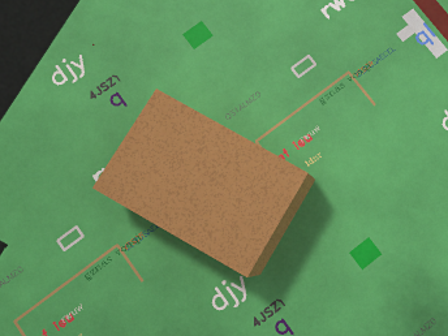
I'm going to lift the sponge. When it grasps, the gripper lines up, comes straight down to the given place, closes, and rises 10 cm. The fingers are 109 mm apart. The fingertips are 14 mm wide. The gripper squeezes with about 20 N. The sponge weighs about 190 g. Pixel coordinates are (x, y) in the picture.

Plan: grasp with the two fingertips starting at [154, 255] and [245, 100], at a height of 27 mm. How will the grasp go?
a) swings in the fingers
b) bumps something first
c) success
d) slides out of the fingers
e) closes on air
c
